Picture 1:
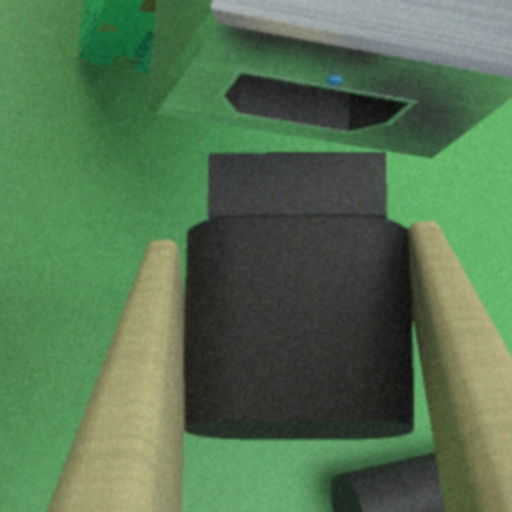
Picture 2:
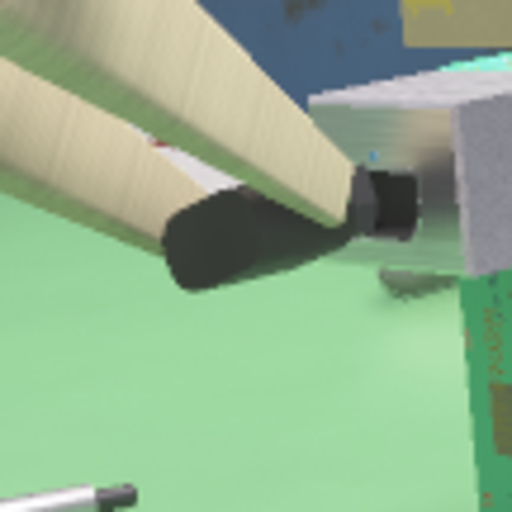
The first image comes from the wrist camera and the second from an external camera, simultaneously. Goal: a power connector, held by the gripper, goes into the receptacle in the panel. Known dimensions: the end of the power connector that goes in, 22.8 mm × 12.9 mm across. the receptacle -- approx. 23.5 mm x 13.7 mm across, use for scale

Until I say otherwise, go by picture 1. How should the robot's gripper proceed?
Swing the power connector's tail end 3° left, pivoting on its tip. Turn it 20° clockwise, as seen from its tail end. Move the power connector 1 mm right and 1 mm farther from the camera. Then slide it straight in.
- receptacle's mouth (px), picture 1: [309, 105]
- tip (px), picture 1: [297, 168]
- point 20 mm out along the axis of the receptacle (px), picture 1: [303, 247]
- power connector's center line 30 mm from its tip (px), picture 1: [298, 394]
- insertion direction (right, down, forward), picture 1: [0.05, -0.94, 0.35]
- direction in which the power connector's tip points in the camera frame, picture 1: [0.01, -0.94, 0.35]
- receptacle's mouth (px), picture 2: [378, 204]
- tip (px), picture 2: [339, 211]
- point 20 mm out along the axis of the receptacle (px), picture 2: [303, 222]
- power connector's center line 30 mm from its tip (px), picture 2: [228, 237]
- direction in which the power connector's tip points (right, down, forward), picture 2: [0.70, -0.06, 0.72]
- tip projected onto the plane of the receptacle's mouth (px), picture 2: [373, 203]
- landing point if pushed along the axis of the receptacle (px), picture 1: [301, 103]
